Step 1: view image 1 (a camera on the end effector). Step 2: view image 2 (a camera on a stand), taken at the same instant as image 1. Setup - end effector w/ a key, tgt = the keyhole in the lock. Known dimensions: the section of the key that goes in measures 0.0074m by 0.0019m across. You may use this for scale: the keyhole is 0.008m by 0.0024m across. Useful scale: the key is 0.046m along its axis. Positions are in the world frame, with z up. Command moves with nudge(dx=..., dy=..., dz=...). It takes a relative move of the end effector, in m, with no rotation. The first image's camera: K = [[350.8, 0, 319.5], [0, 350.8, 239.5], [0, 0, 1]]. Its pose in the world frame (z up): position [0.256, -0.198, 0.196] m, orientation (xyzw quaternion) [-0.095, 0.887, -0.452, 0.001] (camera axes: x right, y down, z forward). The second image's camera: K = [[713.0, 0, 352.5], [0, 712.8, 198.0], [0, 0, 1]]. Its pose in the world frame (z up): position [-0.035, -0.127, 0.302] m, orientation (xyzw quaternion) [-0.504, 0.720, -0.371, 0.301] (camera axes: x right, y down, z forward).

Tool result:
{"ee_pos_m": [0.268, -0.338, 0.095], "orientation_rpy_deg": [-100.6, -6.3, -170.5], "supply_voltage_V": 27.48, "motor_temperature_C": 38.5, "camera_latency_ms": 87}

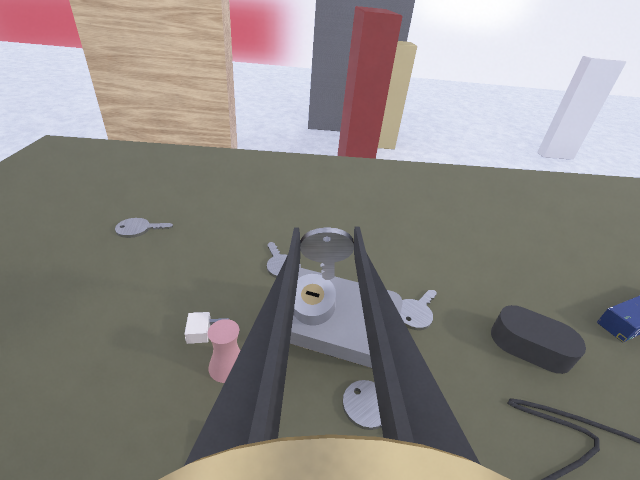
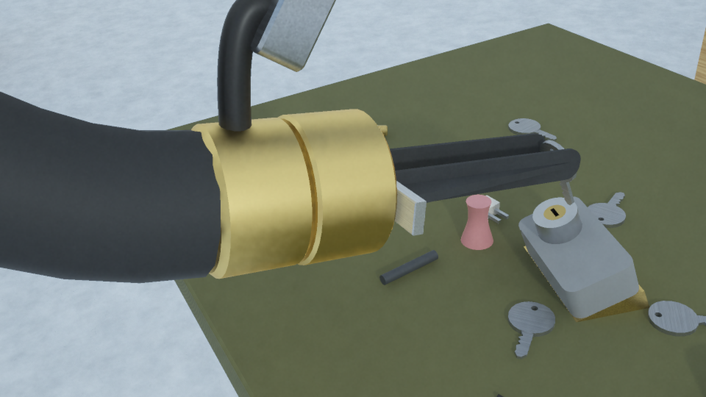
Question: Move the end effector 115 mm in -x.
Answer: nudge(dx=-0.115, dy=0.000, dz=0.000)
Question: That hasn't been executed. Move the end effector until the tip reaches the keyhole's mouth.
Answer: nudge(dx=0.007, dy=0.005, dz=-0.009)
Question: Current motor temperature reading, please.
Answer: 38.5 C
